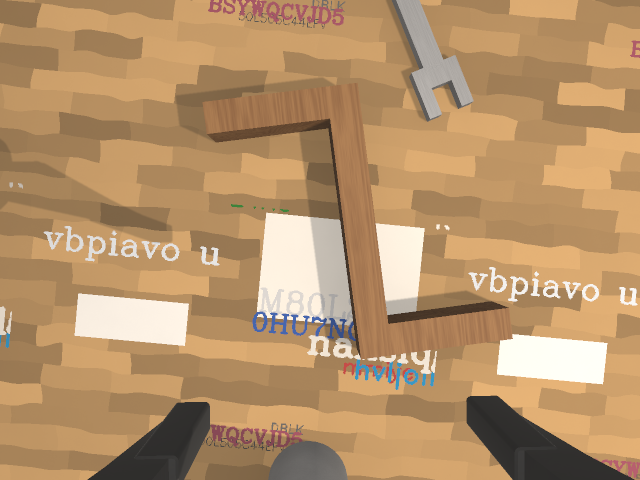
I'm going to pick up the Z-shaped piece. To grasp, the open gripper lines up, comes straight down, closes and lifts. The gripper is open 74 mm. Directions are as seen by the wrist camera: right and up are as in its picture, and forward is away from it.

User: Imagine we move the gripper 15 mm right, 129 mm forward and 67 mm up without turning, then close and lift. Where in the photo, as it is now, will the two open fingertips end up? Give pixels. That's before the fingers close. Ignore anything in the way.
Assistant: (290, 210) and (423, 209)

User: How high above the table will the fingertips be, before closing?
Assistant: 36 mm

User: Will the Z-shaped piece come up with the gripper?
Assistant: No.

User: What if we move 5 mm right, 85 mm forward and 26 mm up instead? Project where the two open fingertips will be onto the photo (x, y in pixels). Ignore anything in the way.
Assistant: (262, 292) and (421, 290)
